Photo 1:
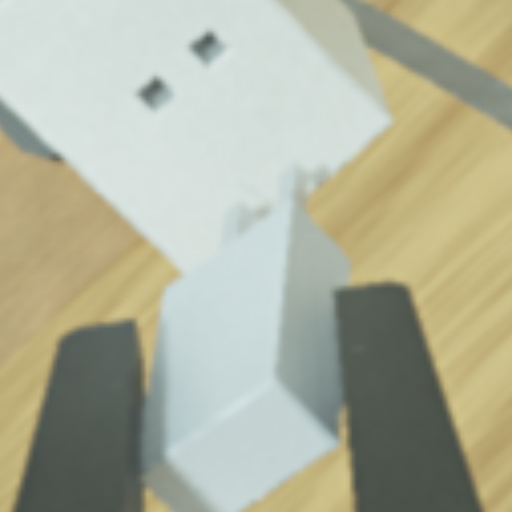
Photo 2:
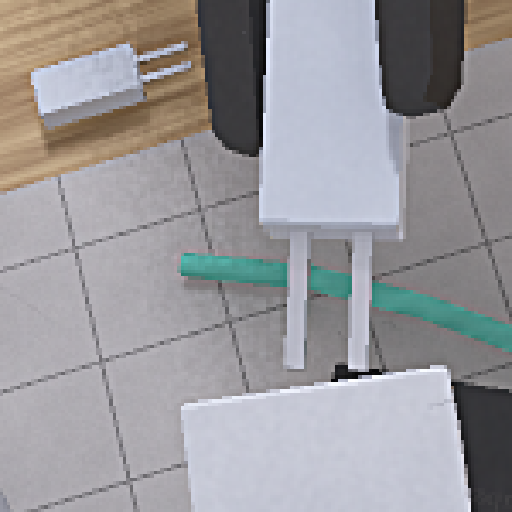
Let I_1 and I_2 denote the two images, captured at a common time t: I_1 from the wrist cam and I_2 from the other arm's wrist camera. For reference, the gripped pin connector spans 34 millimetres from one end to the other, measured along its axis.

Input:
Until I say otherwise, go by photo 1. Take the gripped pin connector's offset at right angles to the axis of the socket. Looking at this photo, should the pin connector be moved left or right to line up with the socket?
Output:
It should be moved left.
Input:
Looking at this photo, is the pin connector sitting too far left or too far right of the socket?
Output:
It's sitting too far right.
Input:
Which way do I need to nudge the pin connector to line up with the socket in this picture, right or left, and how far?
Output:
Left, 4 mm
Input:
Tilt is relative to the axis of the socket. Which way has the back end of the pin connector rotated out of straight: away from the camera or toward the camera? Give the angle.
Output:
Away from the camera, 4°
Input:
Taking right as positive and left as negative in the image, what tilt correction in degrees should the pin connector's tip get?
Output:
-10°
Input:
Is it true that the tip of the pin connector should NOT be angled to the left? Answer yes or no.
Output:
no
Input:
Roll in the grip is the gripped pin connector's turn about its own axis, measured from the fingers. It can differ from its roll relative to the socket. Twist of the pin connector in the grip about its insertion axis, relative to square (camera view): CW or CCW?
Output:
CCW
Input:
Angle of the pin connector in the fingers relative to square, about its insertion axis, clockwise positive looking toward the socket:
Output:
-32°
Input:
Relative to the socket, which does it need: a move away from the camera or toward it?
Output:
toward
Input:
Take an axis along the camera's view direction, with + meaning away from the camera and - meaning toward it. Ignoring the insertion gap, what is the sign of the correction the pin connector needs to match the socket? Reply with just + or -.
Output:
-
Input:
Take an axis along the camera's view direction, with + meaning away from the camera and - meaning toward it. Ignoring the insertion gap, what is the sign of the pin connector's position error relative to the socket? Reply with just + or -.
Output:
+
